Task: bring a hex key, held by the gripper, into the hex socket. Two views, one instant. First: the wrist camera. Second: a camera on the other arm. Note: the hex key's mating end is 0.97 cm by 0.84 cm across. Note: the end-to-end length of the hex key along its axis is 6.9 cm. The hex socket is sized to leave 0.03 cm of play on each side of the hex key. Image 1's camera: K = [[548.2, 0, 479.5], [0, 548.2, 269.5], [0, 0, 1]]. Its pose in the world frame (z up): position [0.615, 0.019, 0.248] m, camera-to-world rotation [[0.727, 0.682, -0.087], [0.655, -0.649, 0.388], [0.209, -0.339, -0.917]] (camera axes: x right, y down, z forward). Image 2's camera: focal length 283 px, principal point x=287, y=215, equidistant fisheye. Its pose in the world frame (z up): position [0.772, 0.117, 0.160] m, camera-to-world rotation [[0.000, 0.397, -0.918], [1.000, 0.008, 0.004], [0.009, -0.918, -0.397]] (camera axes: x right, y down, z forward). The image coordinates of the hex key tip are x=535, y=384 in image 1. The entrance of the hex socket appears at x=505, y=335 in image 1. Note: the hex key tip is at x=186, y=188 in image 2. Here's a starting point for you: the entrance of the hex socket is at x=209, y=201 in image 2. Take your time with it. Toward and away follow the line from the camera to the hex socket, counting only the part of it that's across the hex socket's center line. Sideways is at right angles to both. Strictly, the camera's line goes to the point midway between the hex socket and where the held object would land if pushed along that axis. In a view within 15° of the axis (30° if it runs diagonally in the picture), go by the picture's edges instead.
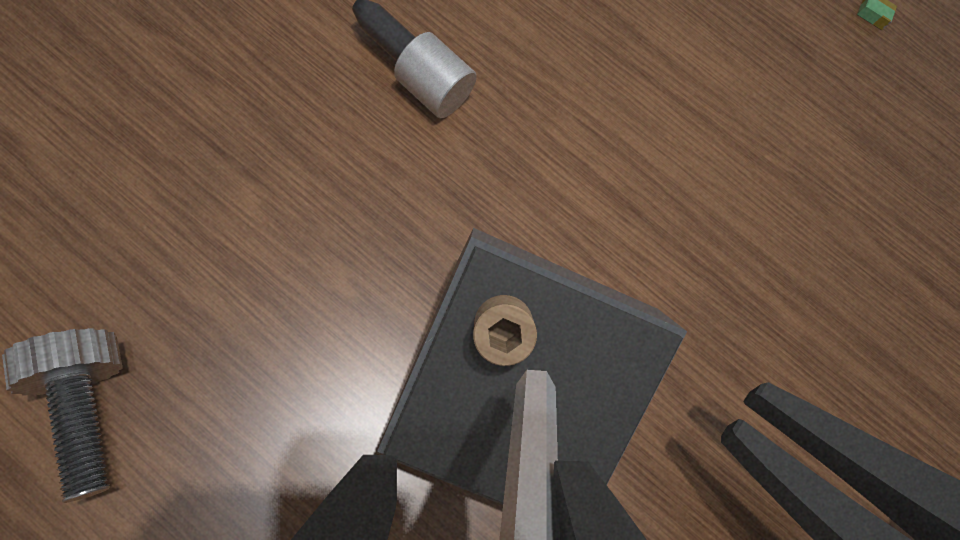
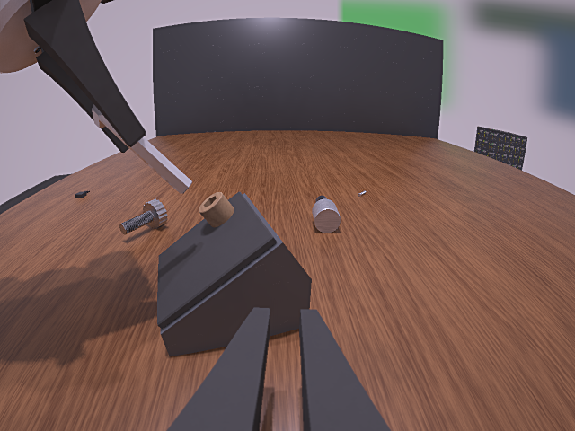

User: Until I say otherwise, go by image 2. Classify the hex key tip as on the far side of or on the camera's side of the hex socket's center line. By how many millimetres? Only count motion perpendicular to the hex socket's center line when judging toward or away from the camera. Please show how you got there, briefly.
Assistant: Image 2: leading end at x=186, y=188, hex socket at x=209, y=201
Image 1: leading end at x=535, y=384, hex socket at x=505, y=335
Let g be the gap along the axis, d the offset away from image 2's camera, and s the offset to the right in image 2
s ≈ -5.1 mm
In image 2 it looks 13.7 mm out along the axis: 0.94 g + 0.33 d + 0.01 s = 13.7
In image 1 it looks 6.1 mm across the axis (right is positive): -0.92 d + 0.4 s = 6.1
Solving: g = 17.7 mm, d = -8.8 mm
Answer: 8.8 mm to the camera's side
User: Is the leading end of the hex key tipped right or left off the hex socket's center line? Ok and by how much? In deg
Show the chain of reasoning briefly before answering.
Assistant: Leading end at x=186, y=188
30 mm back along its center line: x=145, y=151
If it were straight, that would be at x=152, y=145
The difference has a component of 8.9 px left
At about 1.94 px/mm, that's 8.9 / 1.94 = 4.6 mm
Its back end leans asin(4.6 / 30) = 9° that way, so its leading end points right
Answer: 9 deg right
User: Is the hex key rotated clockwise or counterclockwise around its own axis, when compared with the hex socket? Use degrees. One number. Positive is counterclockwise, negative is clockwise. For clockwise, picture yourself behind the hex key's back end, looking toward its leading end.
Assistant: 22
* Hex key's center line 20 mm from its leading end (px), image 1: x=534, y=430
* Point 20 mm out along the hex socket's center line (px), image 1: x=508, y=359
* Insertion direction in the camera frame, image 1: [0.01, -0.17, 0.99]
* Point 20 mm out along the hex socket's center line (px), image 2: x=188, y=176
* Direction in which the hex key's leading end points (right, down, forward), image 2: [0.63, 0.61, 0.48]
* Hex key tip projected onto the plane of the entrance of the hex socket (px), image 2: x=206, y=211
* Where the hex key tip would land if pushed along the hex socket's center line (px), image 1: x=530, y=361
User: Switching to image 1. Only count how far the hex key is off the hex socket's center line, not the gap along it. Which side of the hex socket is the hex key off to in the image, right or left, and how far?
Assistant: Right, 5.5 mm
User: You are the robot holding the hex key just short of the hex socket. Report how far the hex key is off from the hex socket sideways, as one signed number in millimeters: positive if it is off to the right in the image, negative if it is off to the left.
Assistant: +5.5 mm
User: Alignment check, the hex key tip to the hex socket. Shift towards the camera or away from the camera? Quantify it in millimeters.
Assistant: 8.5 mm towards
